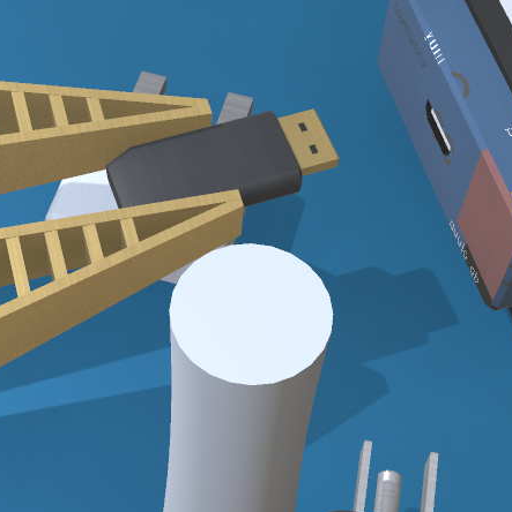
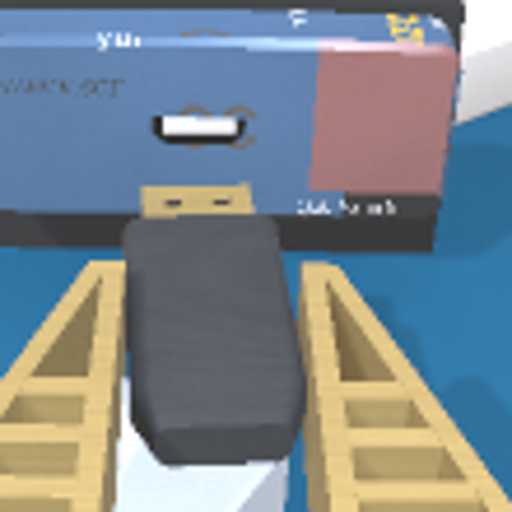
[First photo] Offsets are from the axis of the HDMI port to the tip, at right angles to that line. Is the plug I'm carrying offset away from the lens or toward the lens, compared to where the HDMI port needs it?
It's offset toward the lens.
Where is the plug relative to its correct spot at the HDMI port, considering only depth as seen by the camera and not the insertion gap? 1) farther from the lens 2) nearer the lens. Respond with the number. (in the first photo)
2
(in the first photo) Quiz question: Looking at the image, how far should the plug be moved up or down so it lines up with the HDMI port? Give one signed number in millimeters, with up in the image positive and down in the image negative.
-2.6 mm
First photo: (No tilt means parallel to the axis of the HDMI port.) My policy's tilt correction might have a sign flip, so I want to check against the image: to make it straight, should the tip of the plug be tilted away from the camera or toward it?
The tip should be tilted toward the camera.
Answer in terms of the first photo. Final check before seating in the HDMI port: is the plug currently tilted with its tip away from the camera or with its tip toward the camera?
It is tilted with its tip 2° away from the camera.
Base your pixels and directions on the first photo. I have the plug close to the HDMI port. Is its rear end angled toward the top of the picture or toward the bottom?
Bottom
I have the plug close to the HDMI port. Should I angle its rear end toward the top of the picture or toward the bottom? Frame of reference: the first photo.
Top
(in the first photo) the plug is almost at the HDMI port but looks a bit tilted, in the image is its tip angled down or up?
its tip is angled up.
